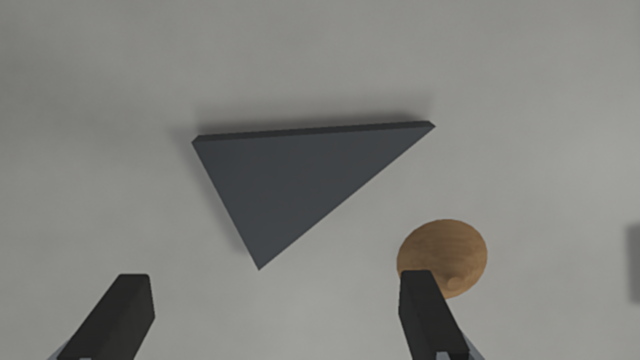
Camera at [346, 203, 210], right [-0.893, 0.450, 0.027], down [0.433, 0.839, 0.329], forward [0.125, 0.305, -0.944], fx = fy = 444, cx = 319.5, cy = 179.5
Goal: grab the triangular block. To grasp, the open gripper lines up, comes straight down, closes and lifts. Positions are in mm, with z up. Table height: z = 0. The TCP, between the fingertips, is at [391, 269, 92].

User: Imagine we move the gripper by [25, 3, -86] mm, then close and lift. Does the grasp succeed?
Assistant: No

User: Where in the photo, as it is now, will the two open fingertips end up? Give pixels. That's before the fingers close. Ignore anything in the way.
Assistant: [169, 222] and [321, 220]

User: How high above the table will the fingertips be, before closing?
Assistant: 6 mm
